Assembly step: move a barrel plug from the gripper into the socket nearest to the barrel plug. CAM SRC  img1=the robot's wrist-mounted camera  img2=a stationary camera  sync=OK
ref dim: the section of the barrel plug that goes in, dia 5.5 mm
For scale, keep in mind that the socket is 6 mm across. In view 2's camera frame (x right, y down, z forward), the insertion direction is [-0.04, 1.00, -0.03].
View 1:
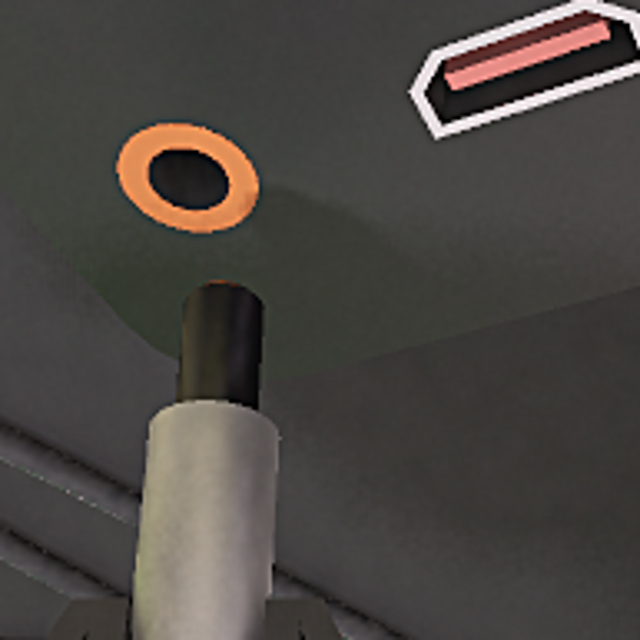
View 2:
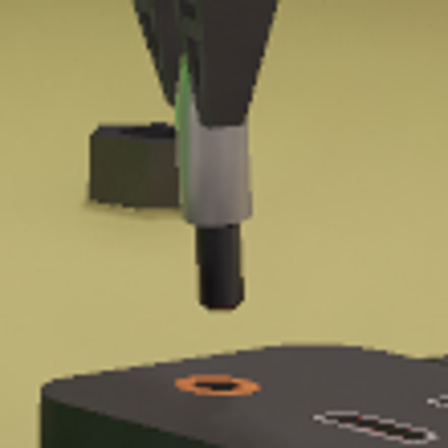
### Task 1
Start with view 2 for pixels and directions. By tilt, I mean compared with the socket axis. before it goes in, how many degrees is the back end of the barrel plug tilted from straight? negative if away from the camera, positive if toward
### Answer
+5°
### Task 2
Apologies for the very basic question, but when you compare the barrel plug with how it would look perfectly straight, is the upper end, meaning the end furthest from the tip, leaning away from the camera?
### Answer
No
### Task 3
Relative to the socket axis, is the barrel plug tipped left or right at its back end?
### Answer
Left
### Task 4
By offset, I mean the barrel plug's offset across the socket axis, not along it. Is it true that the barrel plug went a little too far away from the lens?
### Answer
No
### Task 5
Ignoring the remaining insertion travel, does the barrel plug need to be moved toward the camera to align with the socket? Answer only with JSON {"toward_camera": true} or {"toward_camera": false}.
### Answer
{"toward_camera": false}
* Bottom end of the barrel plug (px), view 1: (225, 297)
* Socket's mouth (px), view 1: (188, 179)
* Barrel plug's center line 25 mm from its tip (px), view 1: (199, 630)
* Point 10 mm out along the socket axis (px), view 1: (166, 281)
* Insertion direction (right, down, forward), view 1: [0.06, -0.85, 0.53]
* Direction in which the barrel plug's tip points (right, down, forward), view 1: [0.00, -0.90, 0.43]
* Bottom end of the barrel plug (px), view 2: (221, 307)
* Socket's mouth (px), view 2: (217, 385)
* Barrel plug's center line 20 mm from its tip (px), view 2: (212, 141)
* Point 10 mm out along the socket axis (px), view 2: (220, 301)
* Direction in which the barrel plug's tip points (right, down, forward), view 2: [0.06, 1.00, 0.06]
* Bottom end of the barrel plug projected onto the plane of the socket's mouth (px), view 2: (218, 393)
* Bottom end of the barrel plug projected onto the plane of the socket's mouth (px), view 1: (244, 194)
